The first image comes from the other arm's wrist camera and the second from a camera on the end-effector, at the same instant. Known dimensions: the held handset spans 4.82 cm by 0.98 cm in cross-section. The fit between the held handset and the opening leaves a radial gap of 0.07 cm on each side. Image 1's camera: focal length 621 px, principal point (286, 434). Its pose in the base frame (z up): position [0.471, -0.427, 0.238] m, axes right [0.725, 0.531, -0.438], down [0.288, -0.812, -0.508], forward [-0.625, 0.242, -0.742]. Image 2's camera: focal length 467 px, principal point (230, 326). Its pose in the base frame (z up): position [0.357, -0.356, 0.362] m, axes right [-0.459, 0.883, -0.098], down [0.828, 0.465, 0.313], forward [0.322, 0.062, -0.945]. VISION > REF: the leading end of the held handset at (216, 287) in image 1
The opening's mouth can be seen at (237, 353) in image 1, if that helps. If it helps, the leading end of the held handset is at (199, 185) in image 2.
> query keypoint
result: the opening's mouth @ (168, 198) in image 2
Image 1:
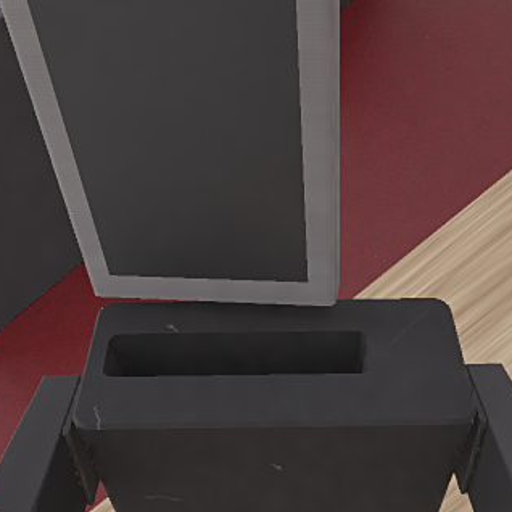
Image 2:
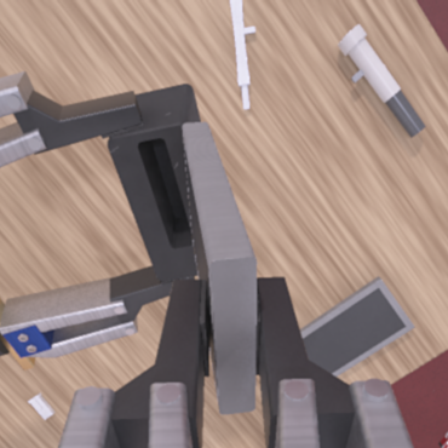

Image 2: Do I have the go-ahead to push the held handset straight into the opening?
Not yet. Swing the held handset's back end 6° to the left and 6° further from the camera, pivoting on its tip. Roll it 10° anticlockwise, as seen from its back end. Shift the held handset 12.2 mm to the left and 9.4 mm further from the camera. Then push it straight in.
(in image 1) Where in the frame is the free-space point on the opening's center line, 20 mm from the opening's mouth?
(228, 266)
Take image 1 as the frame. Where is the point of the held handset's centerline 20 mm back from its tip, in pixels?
(200, 188)
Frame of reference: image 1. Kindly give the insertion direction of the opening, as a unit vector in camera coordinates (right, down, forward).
[0.01, 0.60, 0.80]
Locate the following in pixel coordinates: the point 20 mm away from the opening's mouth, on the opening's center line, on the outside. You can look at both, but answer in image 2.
(164, 223)
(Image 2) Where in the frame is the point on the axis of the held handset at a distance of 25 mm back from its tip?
(205, 212)
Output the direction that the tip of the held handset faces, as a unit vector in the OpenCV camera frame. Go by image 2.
[-0.14, -0.62, 0.77]
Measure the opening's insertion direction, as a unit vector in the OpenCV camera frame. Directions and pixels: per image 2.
[-0.02, -0.68, 0.73]
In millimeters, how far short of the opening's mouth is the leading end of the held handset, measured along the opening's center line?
3.4 mm
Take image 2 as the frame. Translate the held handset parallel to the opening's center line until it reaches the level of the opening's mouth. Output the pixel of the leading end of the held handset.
(199, 181)
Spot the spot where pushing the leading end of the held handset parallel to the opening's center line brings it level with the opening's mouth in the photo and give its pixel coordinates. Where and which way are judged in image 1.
(218, 300)
